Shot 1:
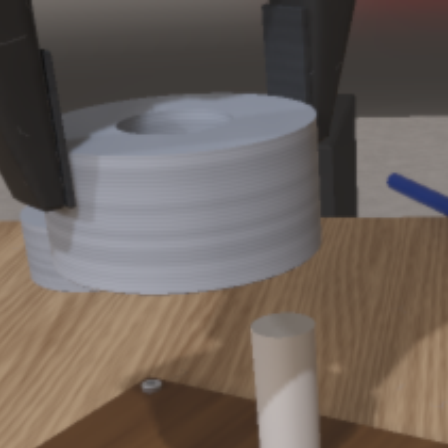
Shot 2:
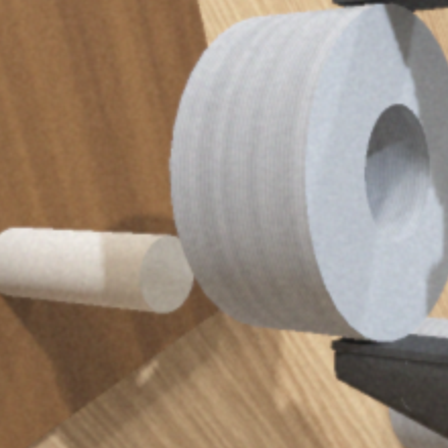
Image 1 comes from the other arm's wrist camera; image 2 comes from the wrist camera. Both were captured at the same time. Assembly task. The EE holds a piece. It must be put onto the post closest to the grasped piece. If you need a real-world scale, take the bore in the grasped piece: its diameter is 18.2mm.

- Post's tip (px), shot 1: [282, 324]
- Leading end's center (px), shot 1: [188, 248]
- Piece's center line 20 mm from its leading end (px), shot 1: [174, 121]
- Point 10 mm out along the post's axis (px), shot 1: [279, 270]
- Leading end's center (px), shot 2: [276, 171]
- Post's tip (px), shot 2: [167, 274]
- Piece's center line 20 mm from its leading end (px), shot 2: [399, 172]
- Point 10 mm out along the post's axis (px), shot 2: [219, 278]
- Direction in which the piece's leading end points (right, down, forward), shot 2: [-0.87, -0.01, 0.50]
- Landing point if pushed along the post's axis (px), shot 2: [188, 171]
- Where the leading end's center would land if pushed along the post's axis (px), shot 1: [198, 343]
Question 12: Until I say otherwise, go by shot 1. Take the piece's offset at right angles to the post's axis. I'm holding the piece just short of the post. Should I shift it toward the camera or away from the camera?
I should shift it away from the camera.
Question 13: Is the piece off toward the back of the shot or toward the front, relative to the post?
Toward the front
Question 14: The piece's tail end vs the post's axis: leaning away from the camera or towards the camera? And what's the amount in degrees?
Away, 1 degree
